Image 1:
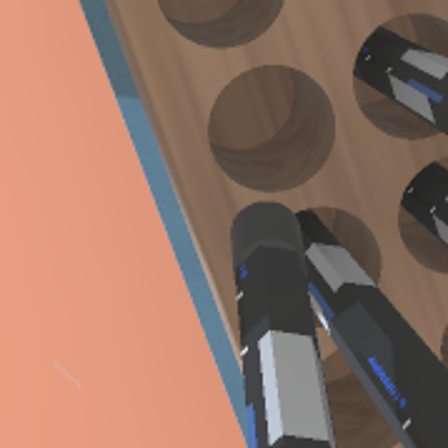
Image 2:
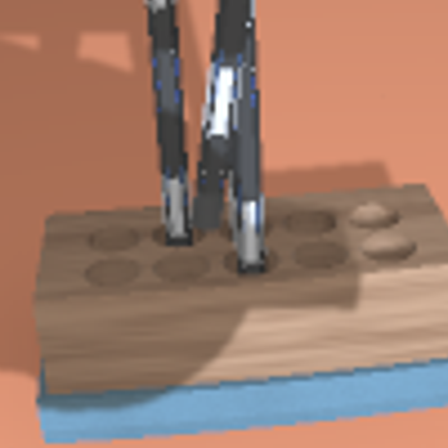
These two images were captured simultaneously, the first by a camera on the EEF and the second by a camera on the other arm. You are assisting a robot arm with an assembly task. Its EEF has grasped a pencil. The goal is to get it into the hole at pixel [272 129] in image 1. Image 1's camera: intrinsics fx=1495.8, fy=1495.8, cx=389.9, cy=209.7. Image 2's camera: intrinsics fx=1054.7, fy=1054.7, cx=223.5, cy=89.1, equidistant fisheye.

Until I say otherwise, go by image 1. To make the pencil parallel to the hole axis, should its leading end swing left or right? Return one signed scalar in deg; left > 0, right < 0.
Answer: 6
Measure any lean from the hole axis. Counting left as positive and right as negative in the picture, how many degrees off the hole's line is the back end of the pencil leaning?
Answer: 6°
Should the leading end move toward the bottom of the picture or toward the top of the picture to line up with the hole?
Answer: up
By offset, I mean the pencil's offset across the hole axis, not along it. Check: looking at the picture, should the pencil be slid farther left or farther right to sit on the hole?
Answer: Farther right
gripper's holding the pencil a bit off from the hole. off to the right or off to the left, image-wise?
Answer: to the left
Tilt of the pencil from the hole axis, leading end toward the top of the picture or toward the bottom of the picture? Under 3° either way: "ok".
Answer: up
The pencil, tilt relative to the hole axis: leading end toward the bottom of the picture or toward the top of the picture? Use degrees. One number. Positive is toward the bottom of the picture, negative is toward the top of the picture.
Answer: -11
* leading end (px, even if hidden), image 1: (265, 228)
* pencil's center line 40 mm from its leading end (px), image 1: (290, 424)
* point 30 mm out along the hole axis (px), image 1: (322, 181)
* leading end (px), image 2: (205, 224)
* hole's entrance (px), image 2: (182, 266)
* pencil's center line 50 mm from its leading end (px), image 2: (228, 52)
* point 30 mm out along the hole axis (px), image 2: (173, 165)
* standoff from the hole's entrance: 1.53 cm
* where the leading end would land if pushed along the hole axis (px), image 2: (209, 275)
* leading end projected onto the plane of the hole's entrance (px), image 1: (244, 198)
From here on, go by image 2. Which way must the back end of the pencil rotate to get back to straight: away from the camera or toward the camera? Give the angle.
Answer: Away from the camera, 9°
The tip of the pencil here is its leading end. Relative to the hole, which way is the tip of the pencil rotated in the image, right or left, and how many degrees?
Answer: Left, 9 degrees
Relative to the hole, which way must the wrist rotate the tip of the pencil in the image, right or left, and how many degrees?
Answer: Right, 9 degrees
